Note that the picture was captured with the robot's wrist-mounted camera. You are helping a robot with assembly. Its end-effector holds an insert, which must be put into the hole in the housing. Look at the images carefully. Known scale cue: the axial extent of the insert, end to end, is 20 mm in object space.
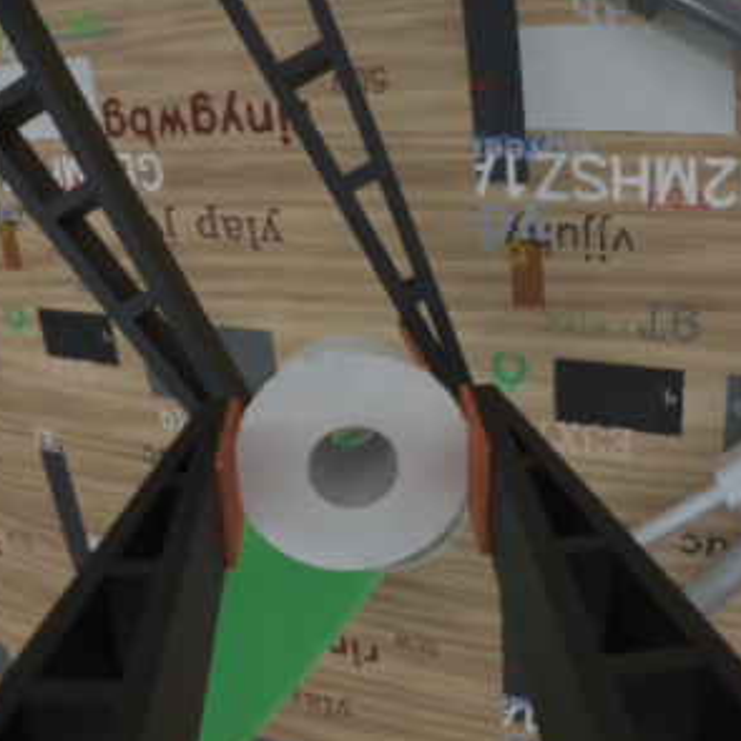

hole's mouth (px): (390, 500)
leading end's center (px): (345, 409)
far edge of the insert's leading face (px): (354, 478)
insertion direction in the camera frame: [-0.02, -0.30, 0.95]
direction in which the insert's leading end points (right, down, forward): [-0.04, -0.30, 0.95]
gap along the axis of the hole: 0.0004 m
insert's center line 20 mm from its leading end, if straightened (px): (350, 466)

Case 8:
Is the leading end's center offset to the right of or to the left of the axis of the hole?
left

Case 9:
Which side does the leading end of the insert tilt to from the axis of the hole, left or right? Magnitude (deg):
left, 1°

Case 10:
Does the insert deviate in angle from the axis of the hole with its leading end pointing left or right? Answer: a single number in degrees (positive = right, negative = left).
-1

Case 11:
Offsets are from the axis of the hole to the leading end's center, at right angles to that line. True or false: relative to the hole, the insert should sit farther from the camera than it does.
True

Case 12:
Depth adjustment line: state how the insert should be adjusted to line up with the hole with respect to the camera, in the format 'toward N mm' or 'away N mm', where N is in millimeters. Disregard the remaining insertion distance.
away 16.7 mm
